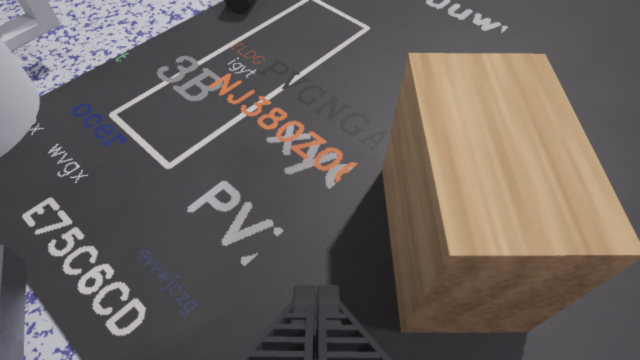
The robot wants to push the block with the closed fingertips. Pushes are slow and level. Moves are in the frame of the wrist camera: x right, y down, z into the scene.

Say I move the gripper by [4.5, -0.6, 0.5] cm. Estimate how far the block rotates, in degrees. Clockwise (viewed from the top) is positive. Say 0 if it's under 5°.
-25

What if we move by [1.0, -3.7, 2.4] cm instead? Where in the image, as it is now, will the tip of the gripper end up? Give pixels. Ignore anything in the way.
[342, 186]
